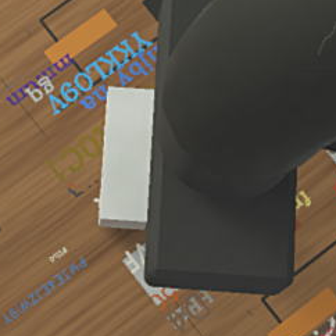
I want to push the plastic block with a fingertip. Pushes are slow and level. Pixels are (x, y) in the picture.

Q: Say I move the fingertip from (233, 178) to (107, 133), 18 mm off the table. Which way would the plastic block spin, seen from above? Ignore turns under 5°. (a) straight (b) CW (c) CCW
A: c
